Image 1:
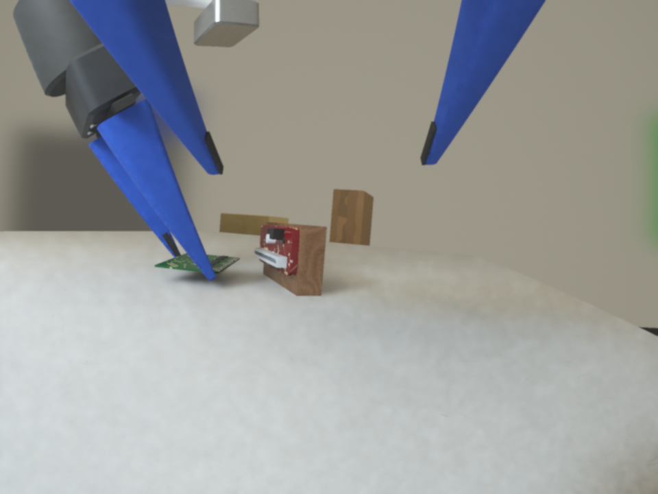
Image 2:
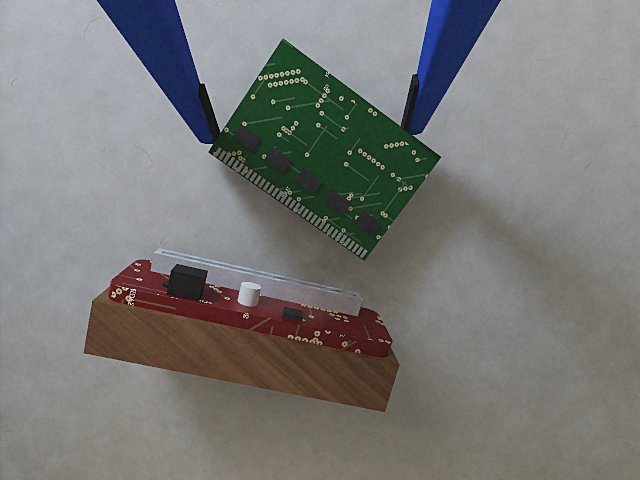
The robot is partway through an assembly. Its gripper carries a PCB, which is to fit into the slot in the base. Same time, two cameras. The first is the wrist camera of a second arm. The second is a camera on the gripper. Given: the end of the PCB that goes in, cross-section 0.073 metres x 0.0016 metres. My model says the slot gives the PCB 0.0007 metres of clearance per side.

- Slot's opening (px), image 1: x=264, y=256
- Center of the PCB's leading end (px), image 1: x=230, y=264
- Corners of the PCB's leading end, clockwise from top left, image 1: x=219, y=271, x=239, y=257, x=239, y=259, x=219, y=273
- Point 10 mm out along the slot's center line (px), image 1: x=251, y=255
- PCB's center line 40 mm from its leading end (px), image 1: x=183, y=260
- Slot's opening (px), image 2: x=261, y=273
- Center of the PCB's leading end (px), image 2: x=288, y=207
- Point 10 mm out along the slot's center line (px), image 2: x=267, y=248
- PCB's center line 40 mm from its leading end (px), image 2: x=349, y=120
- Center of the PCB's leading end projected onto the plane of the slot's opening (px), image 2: x=273, y=270
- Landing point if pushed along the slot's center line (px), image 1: x=262, y=266
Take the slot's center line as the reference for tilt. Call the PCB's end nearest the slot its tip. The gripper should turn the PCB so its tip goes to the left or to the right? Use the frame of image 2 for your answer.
So the tip goes to the right.
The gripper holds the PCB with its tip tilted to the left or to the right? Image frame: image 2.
The tip is tilted to the left.
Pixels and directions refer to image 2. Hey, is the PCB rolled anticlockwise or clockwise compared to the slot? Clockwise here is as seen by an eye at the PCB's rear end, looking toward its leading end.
Clockwise
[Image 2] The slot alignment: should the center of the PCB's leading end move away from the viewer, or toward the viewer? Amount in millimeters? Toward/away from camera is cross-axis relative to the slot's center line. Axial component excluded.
Toward, 9 mm
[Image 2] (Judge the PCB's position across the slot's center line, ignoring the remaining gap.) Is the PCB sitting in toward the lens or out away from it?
out
